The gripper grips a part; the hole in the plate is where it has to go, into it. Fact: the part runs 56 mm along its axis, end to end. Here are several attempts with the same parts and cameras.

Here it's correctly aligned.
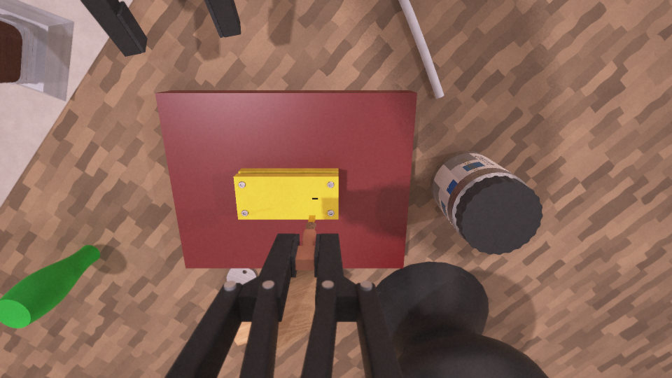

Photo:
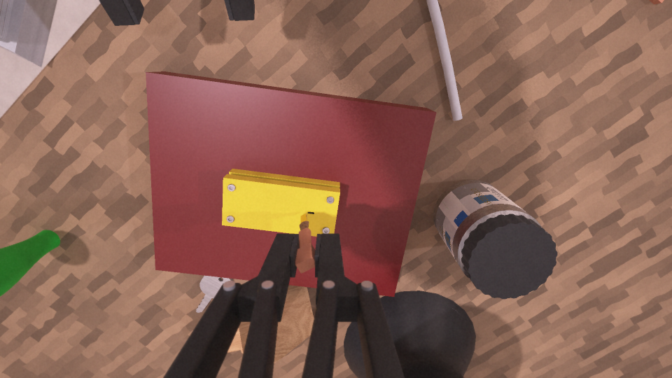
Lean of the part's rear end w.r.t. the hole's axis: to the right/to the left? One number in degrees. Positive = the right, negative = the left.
6.5
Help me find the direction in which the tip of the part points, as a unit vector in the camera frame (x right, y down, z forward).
[-0.11, -0.36, 0.93]
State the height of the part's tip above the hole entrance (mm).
4.0

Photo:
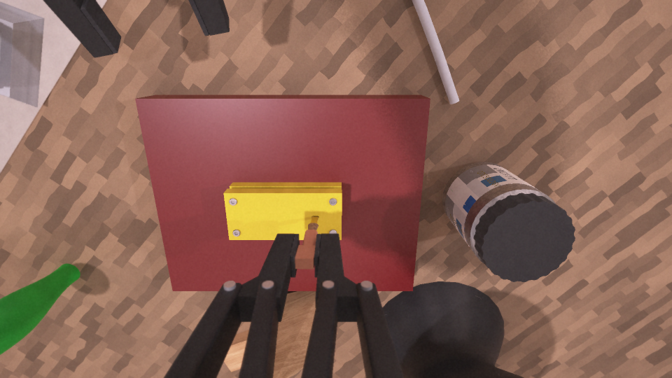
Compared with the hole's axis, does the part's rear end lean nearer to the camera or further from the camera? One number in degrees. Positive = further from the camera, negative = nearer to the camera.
-1.3
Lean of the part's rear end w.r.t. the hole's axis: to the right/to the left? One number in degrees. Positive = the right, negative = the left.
-2.3
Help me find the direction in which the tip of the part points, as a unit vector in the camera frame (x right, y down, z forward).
[0.04, -0.32, 0.95]
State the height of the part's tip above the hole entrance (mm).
0.2

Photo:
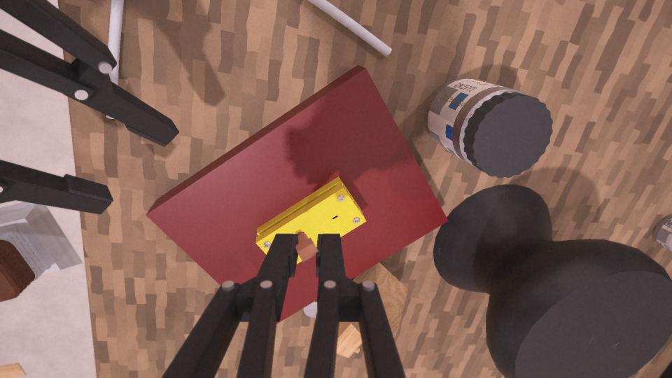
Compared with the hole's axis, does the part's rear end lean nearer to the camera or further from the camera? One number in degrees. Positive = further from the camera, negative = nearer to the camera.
-19.8
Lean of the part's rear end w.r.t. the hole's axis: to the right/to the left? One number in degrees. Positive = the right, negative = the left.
6.1
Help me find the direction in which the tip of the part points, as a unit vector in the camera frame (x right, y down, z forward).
[-0.20, -0.06, 0.98]
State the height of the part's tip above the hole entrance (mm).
21.0

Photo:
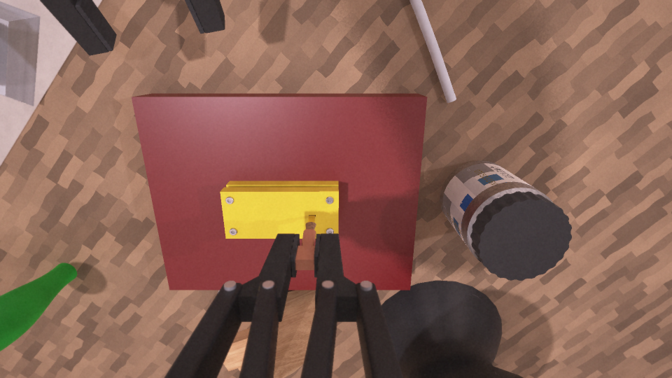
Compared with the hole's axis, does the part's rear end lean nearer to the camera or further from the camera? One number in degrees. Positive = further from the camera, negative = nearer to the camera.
0.0
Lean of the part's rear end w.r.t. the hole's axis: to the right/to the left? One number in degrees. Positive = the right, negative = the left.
0.1
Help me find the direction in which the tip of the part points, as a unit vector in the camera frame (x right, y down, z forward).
[0.00, -0.34, 0.94]
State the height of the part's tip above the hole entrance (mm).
0.2

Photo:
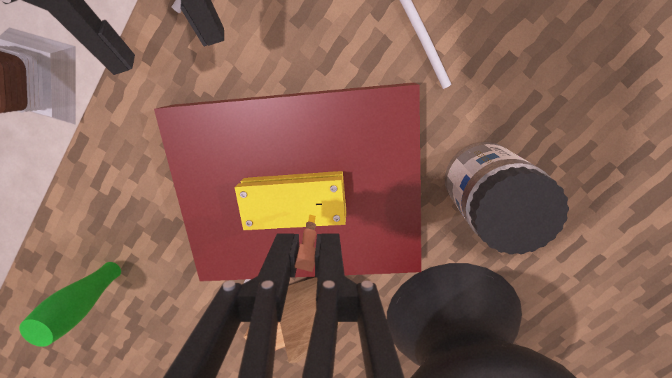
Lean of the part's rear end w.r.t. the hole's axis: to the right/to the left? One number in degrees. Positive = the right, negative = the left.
3.7
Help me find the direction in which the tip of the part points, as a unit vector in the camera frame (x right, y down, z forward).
[0.00, -0.34, 0.94]
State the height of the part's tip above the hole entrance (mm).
18.5

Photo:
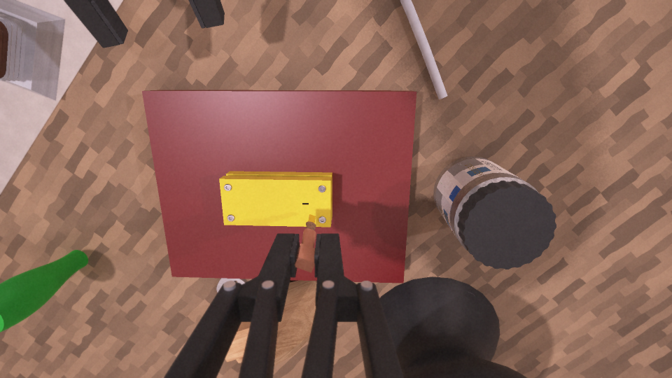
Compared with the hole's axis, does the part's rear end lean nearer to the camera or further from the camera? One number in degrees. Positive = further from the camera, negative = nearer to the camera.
1.6
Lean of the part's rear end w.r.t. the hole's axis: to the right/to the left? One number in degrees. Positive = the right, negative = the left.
3.4
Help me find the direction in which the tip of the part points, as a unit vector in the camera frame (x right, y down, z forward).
[0.00, -0.34, 0.94]
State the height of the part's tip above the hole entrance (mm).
11.6

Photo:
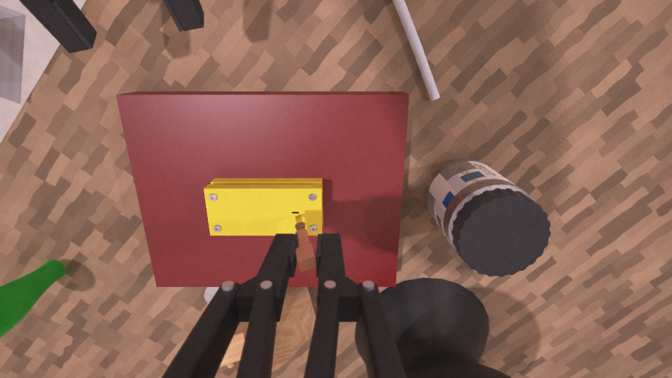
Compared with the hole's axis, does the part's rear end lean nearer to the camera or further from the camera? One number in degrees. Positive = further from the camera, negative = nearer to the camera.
-3.0
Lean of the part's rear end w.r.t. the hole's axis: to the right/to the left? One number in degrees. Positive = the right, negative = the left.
10.1
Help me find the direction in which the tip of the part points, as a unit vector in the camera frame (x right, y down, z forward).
[-0.18, -0.34, 0.92]
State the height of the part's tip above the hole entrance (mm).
2.9
